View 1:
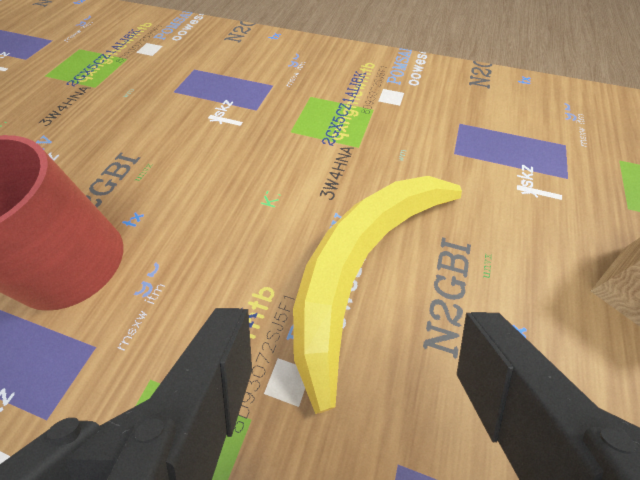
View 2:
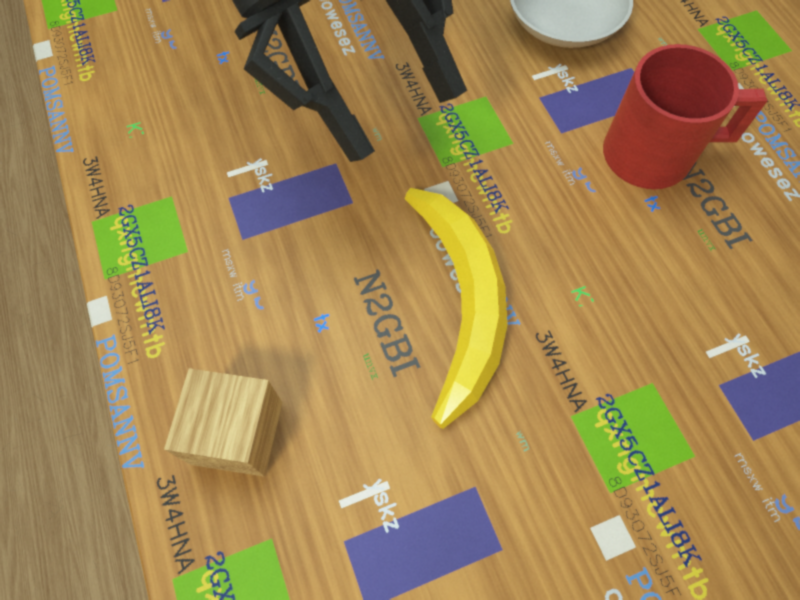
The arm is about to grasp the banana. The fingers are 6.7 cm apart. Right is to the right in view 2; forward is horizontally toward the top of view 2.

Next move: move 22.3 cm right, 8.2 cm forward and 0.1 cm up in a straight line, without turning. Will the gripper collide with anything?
No.
